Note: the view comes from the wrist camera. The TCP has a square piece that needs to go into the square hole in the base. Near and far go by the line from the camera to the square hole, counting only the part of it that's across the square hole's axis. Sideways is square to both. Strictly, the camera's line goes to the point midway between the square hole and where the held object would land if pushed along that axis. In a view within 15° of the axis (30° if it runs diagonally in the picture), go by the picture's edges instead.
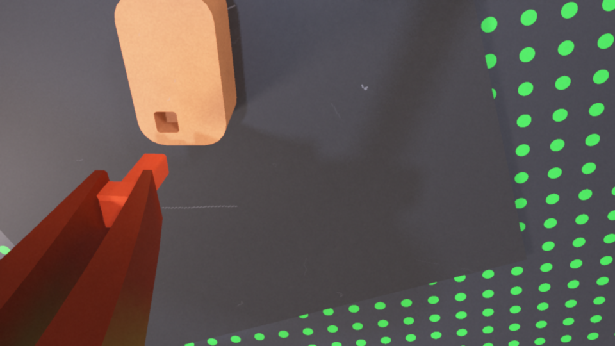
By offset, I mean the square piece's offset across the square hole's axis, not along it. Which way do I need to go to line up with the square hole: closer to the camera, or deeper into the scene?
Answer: Closer to the camera.
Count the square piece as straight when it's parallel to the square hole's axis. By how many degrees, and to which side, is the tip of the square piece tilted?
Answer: 3.7° to the right
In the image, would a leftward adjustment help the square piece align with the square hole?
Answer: Yes
